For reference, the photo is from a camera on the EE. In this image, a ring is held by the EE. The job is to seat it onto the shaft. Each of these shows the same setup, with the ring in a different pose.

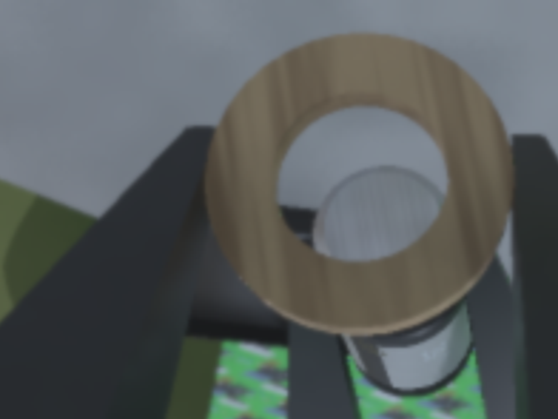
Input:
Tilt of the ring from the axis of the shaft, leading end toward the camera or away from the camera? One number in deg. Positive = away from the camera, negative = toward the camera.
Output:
6
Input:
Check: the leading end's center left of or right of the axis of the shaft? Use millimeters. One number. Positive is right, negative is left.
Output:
-1.2
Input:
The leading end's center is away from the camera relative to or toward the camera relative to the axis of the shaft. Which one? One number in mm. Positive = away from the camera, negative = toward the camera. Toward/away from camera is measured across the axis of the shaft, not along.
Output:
-4.6
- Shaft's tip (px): [382, 226]
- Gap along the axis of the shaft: 29.2 mm

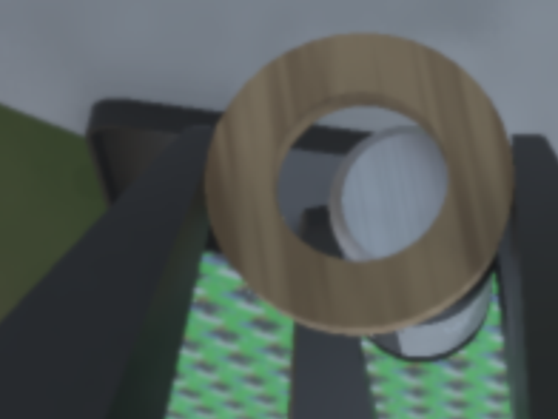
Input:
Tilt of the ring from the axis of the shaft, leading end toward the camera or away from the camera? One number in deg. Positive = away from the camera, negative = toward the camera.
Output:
0
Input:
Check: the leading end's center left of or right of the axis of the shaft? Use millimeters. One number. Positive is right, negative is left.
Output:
-6.2
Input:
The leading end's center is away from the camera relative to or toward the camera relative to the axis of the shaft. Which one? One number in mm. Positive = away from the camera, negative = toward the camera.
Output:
2.3
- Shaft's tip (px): [410, 198]
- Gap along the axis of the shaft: 2.0 mm

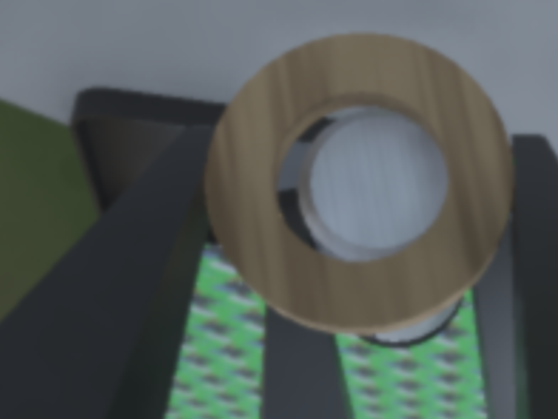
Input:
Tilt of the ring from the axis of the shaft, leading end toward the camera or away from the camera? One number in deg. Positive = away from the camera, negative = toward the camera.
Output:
0
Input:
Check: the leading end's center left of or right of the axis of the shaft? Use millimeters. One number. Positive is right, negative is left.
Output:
-2.4
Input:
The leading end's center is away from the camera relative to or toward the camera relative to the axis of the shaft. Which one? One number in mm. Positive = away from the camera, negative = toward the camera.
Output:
-0.8
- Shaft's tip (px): [379, 181]
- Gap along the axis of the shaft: 1.4 mm

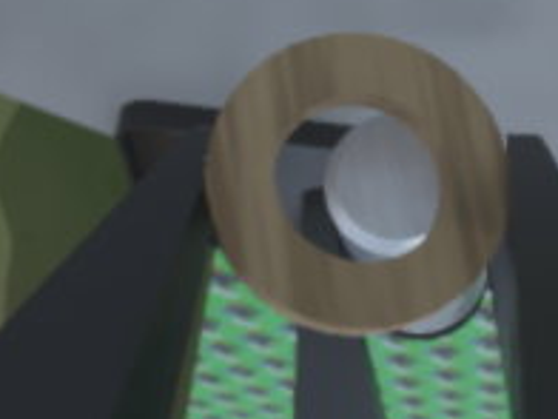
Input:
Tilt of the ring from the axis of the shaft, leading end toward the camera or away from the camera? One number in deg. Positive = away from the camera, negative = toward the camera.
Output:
5
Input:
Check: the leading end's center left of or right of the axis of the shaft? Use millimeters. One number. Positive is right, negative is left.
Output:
-6.3
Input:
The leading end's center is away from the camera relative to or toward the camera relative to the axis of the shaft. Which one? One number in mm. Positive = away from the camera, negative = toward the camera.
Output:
-3.8
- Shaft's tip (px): [399, 178]
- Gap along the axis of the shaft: 14.3 mm

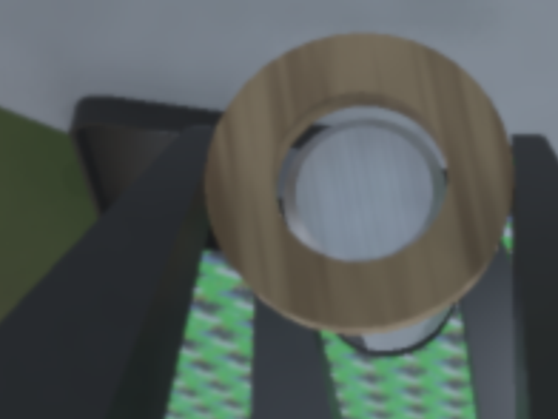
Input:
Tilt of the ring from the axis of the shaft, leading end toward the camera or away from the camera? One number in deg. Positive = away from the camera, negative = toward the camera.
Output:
0
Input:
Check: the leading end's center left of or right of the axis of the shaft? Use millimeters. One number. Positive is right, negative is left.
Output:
0.0
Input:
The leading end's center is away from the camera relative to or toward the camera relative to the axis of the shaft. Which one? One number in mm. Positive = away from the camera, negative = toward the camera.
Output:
0.0
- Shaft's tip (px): [364, 191]
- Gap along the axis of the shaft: 2.4 mm

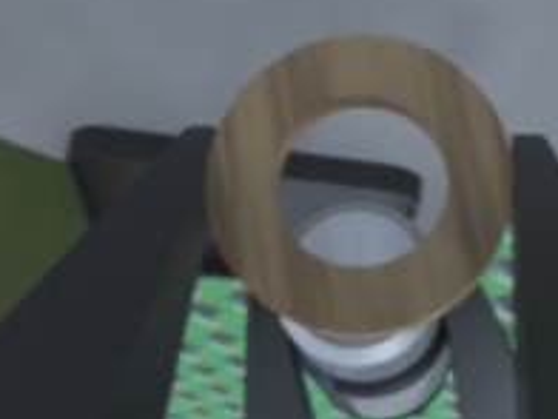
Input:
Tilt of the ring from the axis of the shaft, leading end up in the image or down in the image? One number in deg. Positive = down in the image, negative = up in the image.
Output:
-3
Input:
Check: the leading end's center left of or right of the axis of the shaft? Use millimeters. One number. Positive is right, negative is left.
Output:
0.9
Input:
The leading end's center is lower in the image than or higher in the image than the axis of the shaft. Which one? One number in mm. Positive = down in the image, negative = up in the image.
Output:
-12.2
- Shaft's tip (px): [355, 279]
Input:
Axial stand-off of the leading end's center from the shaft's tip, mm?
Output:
Can't tell exactly when looking along the axis: about 0 to 17 mm. A side view would help.

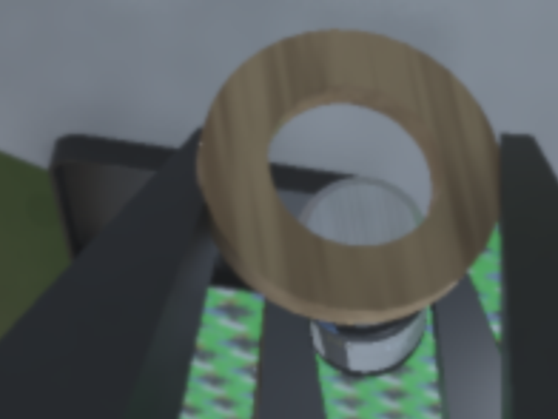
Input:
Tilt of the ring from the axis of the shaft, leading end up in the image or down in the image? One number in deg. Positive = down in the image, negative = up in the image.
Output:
6
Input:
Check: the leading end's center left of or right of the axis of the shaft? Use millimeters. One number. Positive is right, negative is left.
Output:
-1.0
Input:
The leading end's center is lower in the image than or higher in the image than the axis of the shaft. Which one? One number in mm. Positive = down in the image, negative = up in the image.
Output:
3.0
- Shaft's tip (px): [361, 237]
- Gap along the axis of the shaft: 41.0 mm

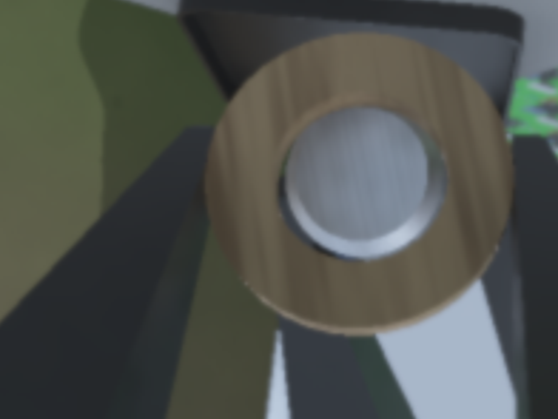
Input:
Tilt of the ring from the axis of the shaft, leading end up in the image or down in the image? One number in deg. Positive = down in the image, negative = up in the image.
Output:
9
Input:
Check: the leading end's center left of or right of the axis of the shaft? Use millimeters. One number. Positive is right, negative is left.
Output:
1.3
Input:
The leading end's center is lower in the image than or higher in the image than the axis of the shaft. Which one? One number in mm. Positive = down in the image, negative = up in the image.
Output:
2.4
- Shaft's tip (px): [361, 173]
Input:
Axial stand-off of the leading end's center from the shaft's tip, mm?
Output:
Can't tell exactly when looking along the axis: about 1 to 19 mm. A side view would help.
